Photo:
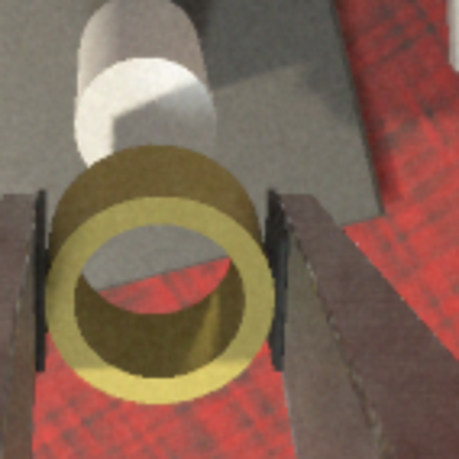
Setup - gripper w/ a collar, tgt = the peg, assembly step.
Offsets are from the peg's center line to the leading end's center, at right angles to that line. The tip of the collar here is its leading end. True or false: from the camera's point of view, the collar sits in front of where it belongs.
False
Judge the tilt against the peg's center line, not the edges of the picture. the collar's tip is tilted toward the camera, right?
yes
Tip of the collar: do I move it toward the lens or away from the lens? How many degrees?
Away from the lens, 4°
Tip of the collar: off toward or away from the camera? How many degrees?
Toward, 4°
